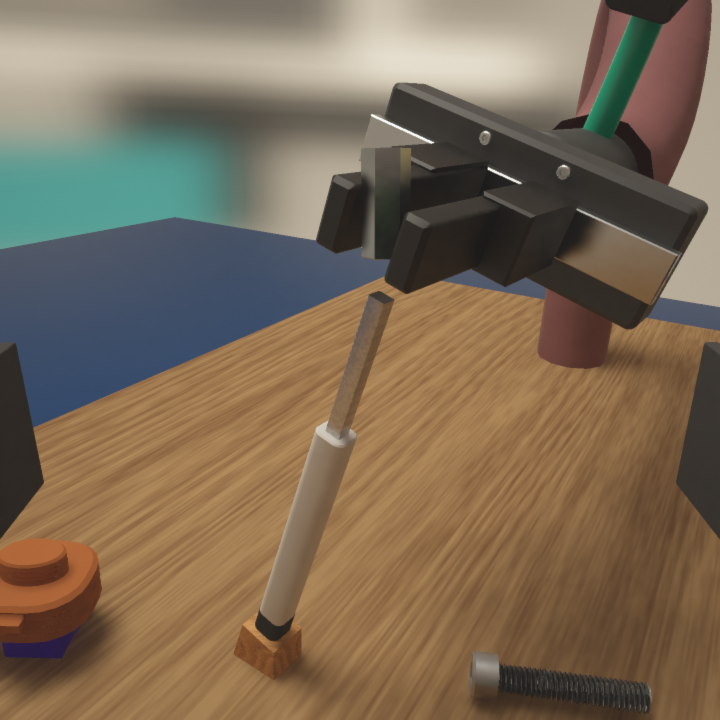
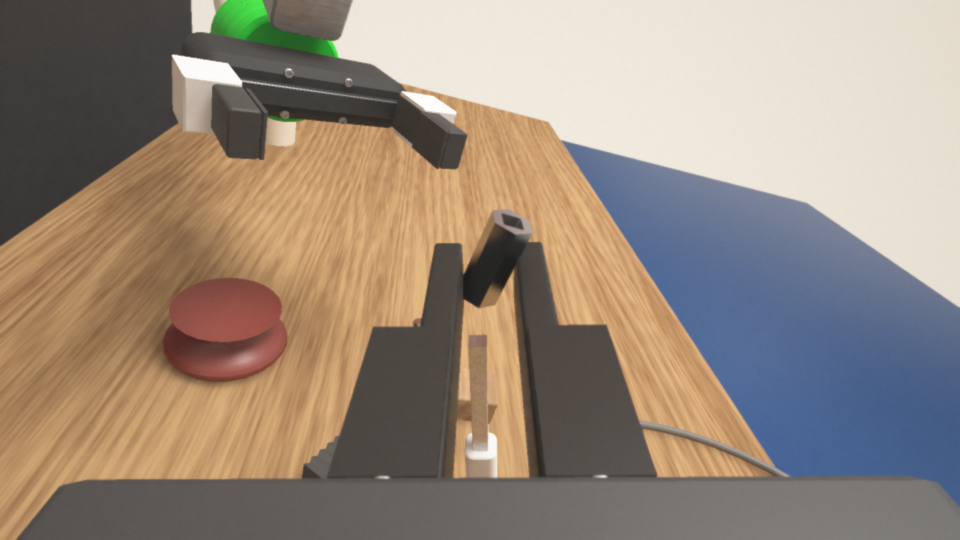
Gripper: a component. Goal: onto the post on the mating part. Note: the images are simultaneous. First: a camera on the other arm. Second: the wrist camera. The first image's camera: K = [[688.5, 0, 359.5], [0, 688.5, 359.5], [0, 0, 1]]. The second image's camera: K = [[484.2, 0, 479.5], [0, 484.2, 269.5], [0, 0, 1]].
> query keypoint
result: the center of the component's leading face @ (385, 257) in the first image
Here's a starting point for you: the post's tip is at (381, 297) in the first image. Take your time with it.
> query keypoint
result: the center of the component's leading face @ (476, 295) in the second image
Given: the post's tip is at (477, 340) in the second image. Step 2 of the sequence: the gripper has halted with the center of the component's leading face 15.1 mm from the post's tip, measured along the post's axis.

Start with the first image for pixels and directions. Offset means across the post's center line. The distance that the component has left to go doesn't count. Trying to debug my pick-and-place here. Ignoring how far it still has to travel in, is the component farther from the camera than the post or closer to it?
Closer

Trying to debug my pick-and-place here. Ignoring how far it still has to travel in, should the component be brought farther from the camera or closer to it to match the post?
Farther

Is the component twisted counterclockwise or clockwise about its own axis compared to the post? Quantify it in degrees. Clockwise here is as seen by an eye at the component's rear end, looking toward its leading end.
Counterclockwise, 6°

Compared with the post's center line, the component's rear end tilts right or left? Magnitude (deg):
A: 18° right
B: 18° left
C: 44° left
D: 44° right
B

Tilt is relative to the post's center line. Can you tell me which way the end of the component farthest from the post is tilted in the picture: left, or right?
Left

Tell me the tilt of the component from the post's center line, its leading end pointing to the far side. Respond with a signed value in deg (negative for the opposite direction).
-14

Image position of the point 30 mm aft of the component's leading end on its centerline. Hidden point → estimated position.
(386, 150)

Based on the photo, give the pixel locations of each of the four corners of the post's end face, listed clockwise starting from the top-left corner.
(368, 294), (379, 290), (395, 299), (384, 304)

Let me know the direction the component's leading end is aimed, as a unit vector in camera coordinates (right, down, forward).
[0.00, 0.96, 0.27]

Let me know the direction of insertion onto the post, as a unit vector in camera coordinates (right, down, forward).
[-0.27, 0.82, 0.50]

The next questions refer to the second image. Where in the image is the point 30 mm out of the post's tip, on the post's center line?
(475, 266)

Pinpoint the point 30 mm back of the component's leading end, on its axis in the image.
(511, 223)

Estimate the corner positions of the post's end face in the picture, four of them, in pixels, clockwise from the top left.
(468, 334), (486, 334), (486, 346), (468, 347)

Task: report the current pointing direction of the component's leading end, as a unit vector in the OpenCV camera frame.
[-0.36, 0.75, 0.55]

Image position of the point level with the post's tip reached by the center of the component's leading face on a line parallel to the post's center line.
(477, 329)

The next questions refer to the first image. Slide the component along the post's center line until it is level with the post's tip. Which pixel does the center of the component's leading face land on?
(371, 301)

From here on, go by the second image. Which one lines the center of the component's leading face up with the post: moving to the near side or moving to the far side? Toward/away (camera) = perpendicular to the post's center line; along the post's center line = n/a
Near side

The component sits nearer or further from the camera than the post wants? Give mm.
Further, 6 mm.

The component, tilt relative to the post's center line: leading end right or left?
Left
